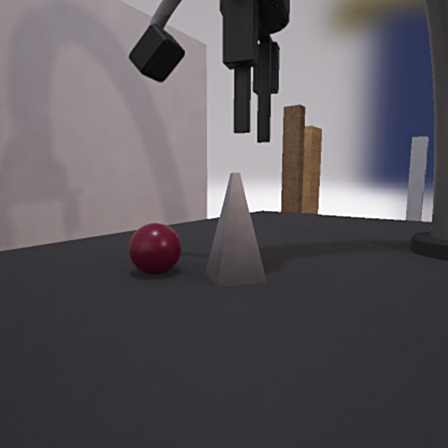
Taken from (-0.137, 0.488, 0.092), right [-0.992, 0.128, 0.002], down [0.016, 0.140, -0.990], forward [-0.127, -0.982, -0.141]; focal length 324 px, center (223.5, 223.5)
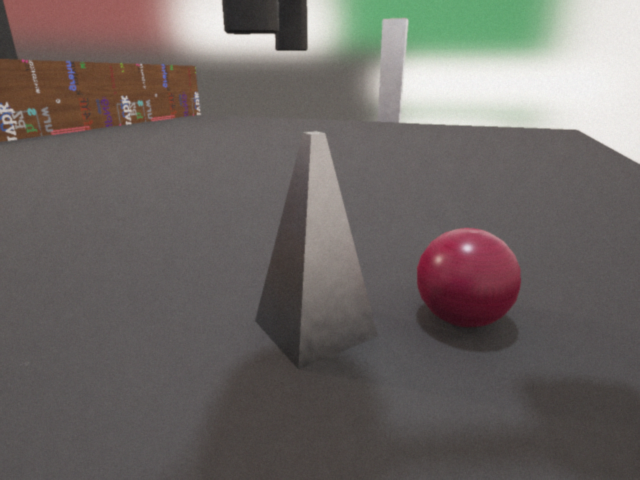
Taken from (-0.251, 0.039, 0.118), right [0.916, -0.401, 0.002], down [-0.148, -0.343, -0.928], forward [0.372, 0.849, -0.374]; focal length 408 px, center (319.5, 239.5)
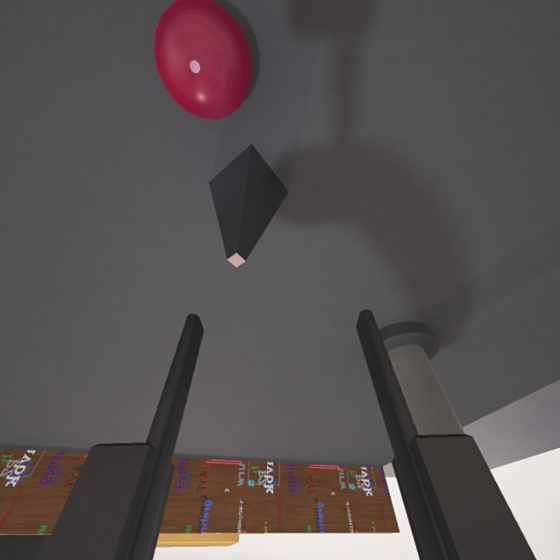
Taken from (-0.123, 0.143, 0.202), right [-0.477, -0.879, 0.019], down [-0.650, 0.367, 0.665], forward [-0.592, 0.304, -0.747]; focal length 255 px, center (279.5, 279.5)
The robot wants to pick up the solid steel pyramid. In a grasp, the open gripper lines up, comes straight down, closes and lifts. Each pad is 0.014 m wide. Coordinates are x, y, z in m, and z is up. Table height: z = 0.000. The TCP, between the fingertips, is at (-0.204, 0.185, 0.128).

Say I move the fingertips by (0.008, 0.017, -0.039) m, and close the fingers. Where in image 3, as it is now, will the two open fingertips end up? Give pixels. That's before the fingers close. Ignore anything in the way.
(183, 269) and (306, 267)

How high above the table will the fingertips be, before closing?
0.089 m

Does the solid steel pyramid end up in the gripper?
No

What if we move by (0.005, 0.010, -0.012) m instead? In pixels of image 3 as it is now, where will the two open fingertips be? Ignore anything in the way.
(184, 303) and (327, 300)

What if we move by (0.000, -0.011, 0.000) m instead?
(222, 314) and (382, 310)
